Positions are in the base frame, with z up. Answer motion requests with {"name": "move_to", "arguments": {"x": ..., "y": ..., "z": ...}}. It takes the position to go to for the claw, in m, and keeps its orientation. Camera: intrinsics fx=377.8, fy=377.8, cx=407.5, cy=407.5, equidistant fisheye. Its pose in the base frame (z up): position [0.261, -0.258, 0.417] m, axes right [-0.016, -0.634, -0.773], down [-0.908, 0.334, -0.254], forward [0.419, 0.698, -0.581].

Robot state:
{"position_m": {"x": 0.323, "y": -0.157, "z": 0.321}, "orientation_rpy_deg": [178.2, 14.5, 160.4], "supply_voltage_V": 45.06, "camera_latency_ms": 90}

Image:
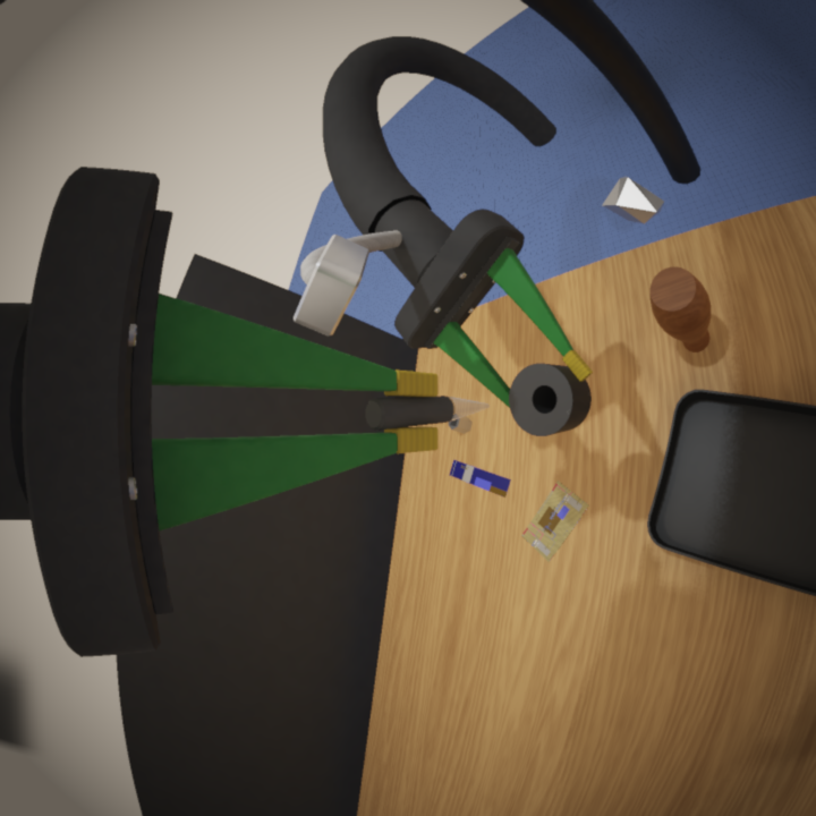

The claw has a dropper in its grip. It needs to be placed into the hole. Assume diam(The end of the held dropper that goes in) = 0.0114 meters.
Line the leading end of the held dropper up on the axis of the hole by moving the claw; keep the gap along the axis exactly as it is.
{"name": "move_to", "arguments": {"x": 0.325, "y": -0.155, "z": 0.322}}
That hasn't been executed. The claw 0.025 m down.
{"name": "move_to", "arguments": {"x": 0.323, "y": -0.157, "z": 0.296}}
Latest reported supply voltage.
45.06 V
